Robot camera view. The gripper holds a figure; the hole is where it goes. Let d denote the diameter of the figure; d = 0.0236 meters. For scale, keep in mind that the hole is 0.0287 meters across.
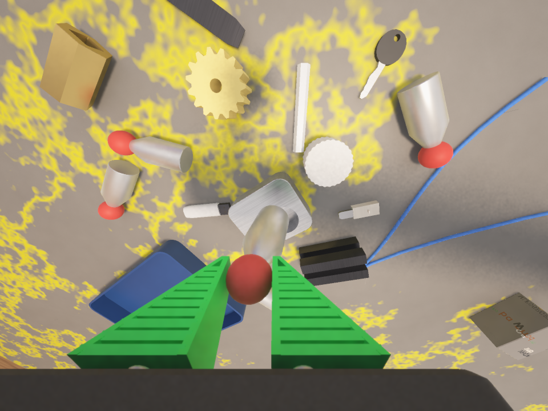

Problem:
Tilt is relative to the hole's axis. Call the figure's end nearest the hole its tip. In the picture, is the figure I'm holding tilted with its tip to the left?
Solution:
No

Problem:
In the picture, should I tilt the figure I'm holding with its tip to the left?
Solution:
Yes

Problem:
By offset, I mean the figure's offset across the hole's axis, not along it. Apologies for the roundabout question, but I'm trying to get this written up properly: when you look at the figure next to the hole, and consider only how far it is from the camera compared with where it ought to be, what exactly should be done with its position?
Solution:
Move it farther from the camera

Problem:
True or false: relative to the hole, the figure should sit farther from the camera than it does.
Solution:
True

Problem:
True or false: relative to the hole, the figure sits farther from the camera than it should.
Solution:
False

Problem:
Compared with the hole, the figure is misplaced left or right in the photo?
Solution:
Left

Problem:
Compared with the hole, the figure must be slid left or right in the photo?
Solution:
Right

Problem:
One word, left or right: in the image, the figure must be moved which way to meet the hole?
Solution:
right
